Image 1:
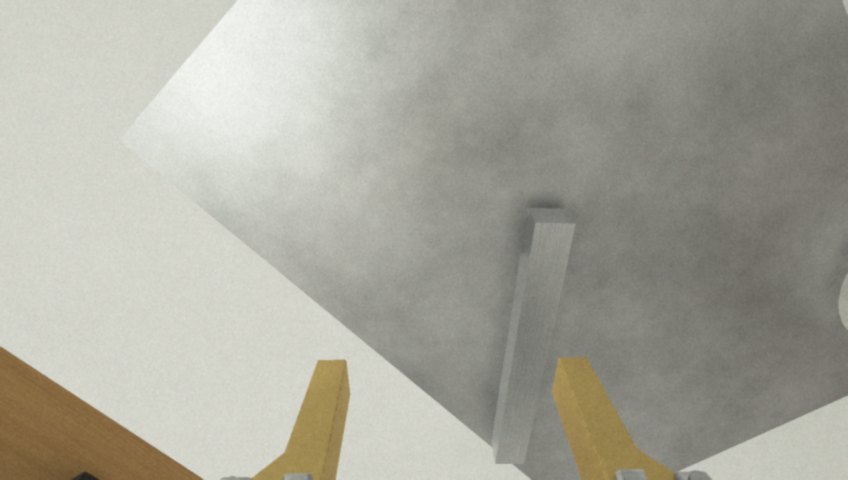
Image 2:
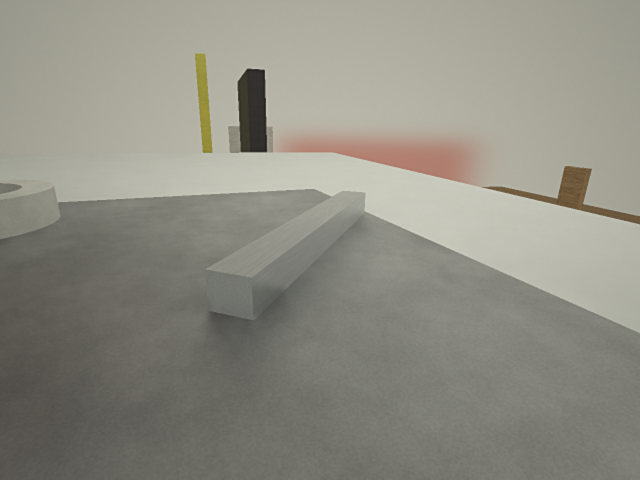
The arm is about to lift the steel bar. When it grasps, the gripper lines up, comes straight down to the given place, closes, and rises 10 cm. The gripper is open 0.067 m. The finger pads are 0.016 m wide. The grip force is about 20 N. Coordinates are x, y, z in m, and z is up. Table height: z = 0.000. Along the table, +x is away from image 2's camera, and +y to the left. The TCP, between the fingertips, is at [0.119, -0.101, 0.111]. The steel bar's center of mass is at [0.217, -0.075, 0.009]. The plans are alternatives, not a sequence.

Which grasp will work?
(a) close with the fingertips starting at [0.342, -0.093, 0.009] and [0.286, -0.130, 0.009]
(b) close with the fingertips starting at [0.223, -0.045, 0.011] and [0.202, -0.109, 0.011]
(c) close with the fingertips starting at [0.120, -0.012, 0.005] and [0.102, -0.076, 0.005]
(b)

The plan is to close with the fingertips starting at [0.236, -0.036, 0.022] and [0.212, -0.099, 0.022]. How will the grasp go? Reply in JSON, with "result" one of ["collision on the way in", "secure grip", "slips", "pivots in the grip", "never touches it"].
{"result": "never touches it"}

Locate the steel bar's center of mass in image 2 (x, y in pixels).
[315, 230]

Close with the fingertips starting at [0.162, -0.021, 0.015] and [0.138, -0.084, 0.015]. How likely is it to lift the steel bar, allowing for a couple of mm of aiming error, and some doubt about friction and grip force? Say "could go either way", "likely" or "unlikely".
could go either way

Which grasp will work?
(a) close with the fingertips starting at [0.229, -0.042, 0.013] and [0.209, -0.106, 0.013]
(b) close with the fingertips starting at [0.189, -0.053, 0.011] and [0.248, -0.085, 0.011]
(a)

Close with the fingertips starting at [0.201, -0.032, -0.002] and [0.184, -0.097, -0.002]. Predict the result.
A finger hits the table on the way in.

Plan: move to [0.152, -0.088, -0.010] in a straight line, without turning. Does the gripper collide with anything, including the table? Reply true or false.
true
